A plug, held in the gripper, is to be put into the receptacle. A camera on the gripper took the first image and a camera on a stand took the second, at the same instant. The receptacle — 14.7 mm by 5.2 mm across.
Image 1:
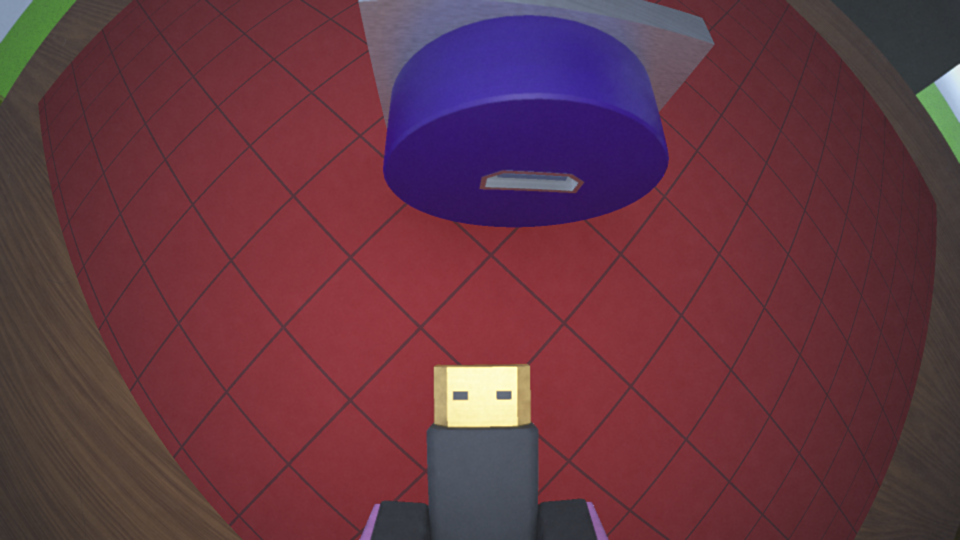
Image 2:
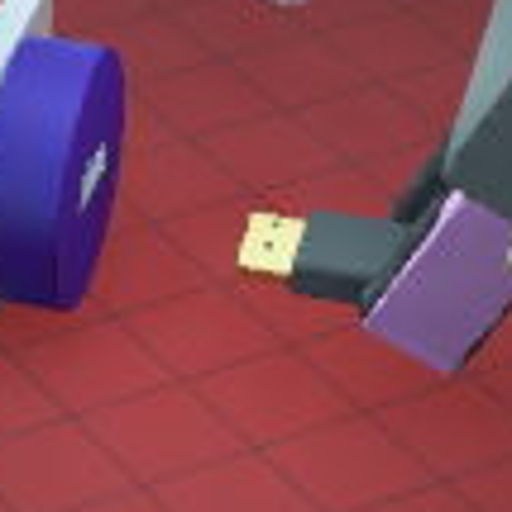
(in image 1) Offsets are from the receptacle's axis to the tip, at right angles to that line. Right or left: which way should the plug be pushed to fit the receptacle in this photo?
It should be pushed to the right.

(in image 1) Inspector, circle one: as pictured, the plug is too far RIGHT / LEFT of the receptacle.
Left

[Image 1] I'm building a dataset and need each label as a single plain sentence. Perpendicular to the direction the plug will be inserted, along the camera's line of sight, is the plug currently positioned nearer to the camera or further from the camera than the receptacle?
It is positioned further from the camera.
